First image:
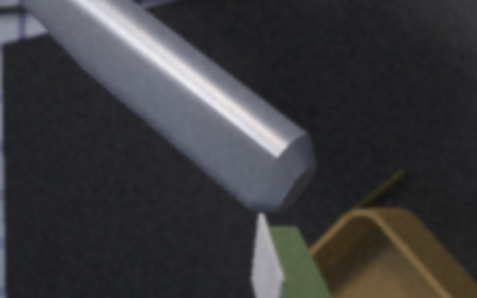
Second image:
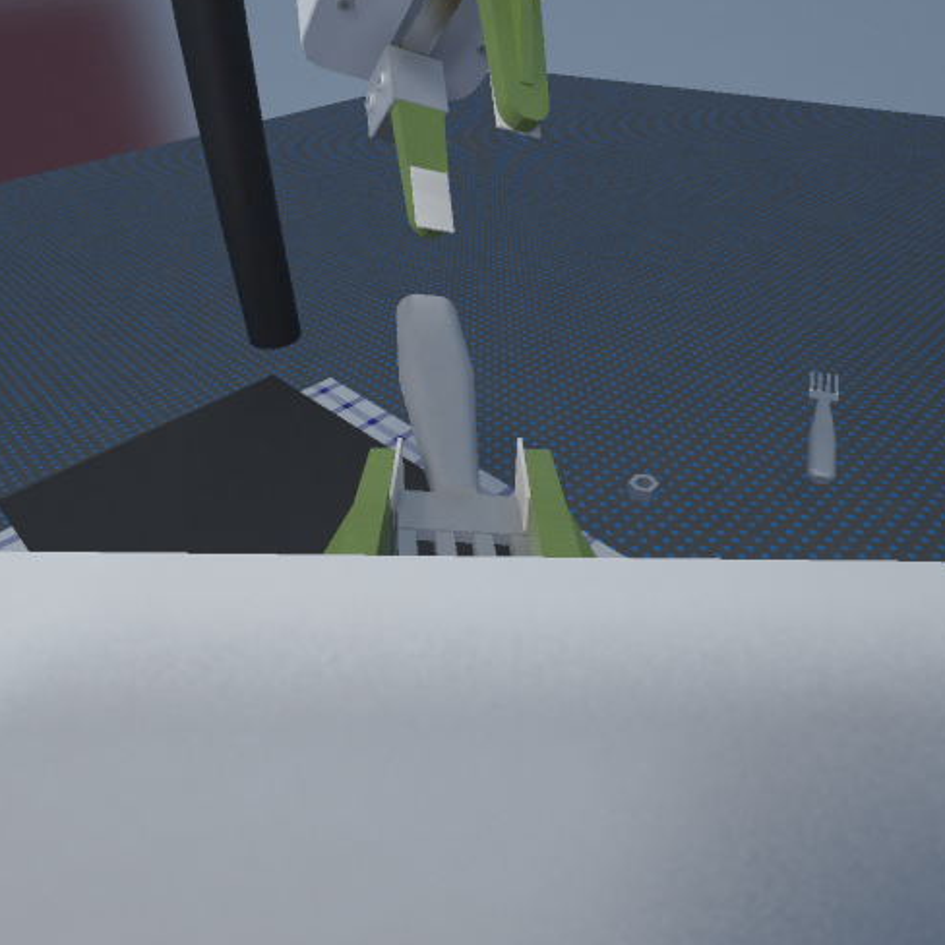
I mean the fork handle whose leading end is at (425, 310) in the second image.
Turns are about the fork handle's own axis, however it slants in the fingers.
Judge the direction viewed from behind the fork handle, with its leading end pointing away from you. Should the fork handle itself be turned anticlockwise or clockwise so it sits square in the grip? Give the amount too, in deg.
Anticlockwise, 7°
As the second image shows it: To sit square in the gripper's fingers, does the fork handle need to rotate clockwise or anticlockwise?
Anticlockwise
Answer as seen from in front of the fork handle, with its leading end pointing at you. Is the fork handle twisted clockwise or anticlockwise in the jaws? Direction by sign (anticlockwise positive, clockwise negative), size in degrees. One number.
7
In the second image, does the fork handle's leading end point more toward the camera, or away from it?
Away
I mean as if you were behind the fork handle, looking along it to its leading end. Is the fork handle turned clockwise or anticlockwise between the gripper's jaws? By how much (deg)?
Clockwise, 7°
